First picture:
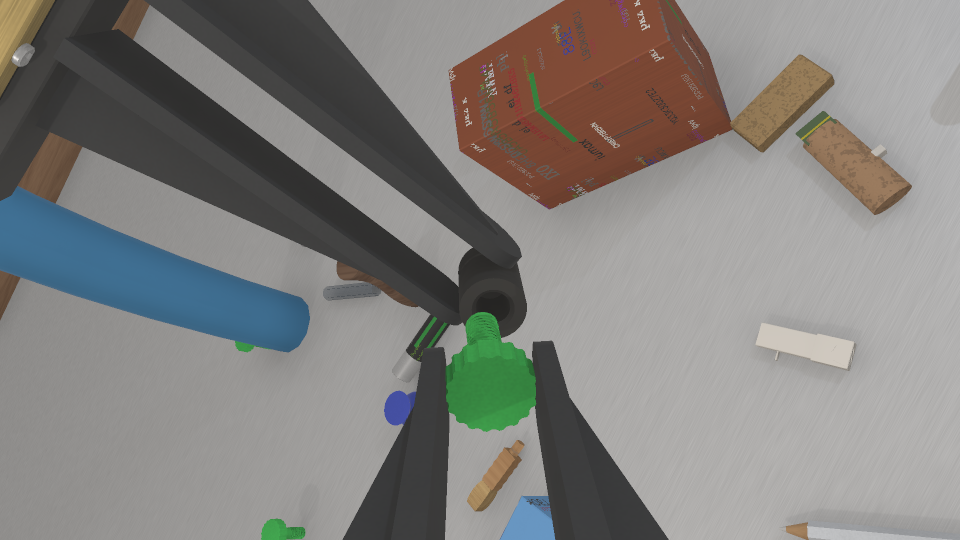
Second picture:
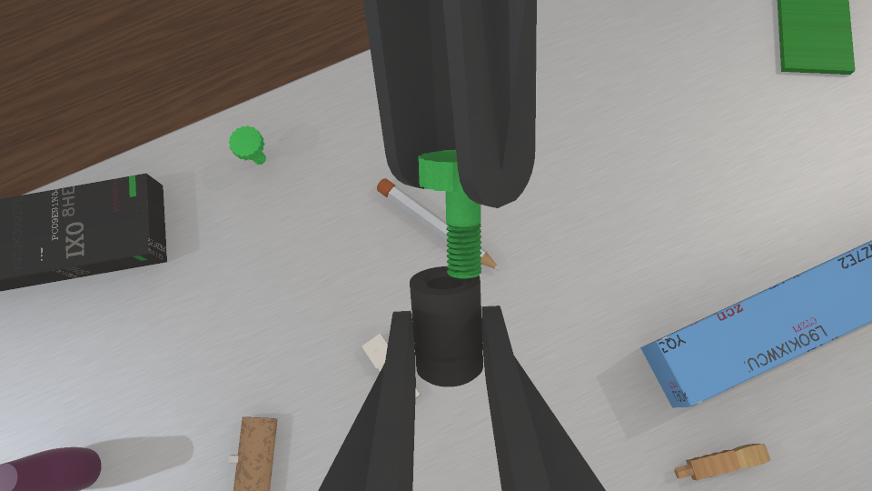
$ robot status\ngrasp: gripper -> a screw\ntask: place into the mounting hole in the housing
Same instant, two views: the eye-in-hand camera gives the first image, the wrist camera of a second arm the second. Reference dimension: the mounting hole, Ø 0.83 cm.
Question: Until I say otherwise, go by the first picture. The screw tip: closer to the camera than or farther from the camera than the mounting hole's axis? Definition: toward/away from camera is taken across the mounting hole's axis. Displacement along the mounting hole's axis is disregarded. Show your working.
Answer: The first picture: tip at (481, 325), mounting hole at (493, 309)
The second picture: tip at (464, 273), mounting hole at (444, 279)
Let g be the gap along the axis, d the offset away from the first picture's camera, and s the offset to the right in the first picture
s ≈ -3.1 mm
In the first picture it looks 3.5 mm out along the axis: 0.45 g + 0.89 d + 0.02 s = 3.5
In the second picture it looks 1.2 mm out along the axis: 0.92 g + 0.29 d + 0.28 s = 1.2
Solving: g = 1.2 mm, d = 3.4 mm
Final answer: Farther
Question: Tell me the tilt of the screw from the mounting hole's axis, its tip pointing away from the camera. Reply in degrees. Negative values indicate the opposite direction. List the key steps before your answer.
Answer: If it were straight, the screw would be seen about 28° from end-on
It's seen about 32° from end-on
Its back end leans 32 - 28 = 4° farther from the camera, so its tip points closer to the camera
Final answer: -4
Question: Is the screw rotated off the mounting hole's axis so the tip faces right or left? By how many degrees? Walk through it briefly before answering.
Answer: Tip at (481, 325)
20 mm back along its center line: (489, 375)
If it were straight, that would be at (485, 369)
The difference has a component of 2.7 px right
At about 4.73 px/mm, that's 2.7 / 4.73 = 0.6 mm
Its back end leans asin(0.6 / 20) = 2° that way, so its tip points left
Final answer: 2 deg left
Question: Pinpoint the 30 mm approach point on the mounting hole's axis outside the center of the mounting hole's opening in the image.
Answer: (501, 376)
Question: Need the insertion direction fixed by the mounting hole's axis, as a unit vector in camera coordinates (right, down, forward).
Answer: [-0.04, -0.40, 0.92]
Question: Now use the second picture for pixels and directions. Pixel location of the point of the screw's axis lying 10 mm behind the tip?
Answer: (463, 230)
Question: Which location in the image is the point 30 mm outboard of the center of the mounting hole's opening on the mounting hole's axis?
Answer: (437, 149)
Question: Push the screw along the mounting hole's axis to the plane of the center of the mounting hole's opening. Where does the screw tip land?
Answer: (464, 278)
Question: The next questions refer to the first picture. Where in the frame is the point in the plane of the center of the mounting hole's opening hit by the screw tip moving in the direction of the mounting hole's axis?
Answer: (481, 323)
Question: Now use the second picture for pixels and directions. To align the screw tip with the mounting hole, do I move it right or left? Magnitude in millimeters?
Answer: 4.5 mm left
